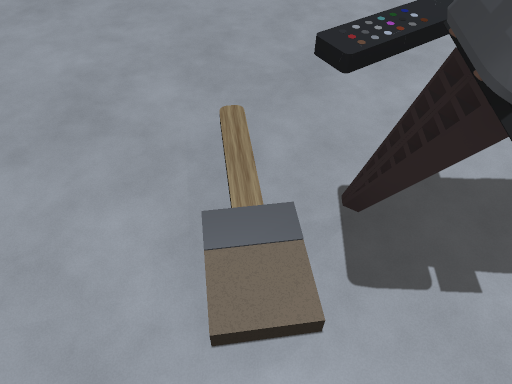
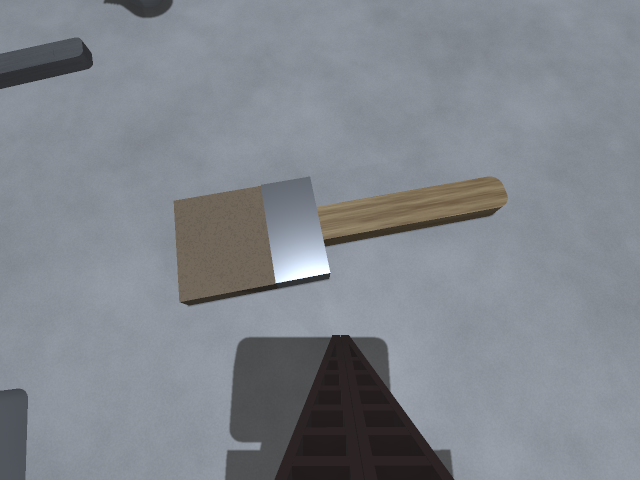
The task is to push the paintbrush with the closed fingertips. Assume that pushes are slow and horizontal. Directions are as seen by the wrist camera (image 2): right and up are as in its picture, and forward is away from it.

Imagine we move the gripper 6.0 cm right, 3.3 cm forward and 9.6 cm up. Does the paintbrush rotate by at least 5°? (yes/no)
yes
